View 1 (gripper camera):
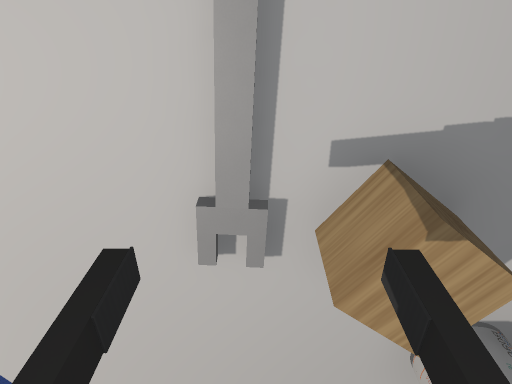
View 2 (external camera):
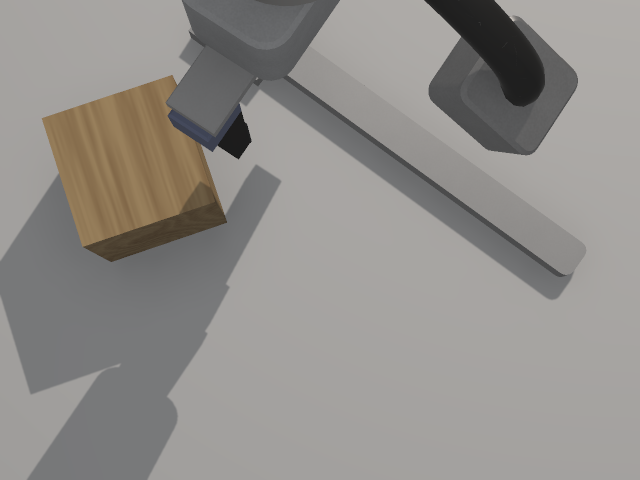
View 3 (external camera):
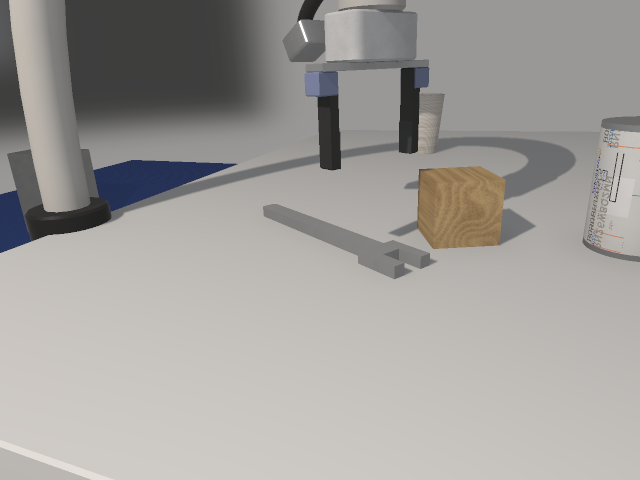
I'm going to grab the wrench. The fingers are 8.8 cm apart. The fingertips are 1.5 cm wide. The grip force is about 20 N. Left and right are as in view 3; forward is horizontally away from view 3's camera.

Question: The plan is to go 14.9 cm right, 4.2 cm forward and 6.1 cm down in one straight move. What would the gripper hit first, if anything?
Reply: The wooden cube
